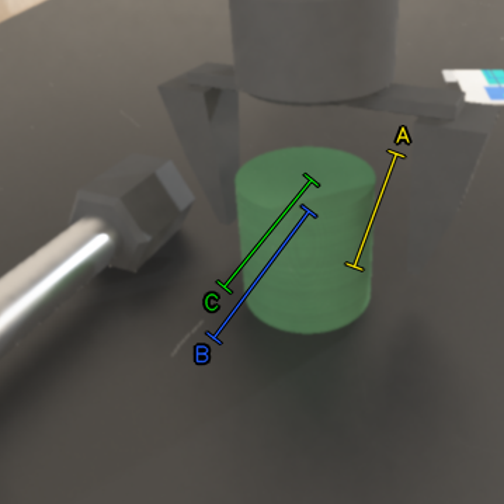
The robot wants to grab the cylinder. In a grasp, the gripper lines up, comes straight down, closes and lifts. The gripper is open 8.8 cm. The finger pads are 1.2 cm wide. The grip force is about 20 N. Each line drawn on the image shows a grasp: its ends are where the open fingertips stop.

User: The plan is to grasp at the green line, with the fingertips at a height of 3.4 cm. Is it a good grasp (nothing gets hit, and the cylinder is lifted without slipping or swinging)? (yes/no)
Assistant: yes
